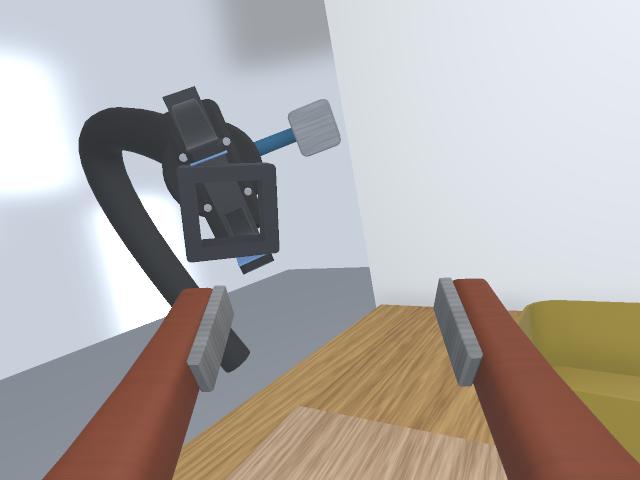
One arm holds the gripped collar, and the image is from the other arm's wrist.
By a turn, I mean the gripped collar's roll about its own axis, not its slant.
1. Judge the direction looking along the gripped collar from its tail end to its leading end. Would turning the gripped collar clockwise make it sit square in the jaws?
yes

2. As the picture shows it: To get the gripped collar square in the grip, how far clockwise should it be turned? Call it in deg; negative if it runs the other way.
-19
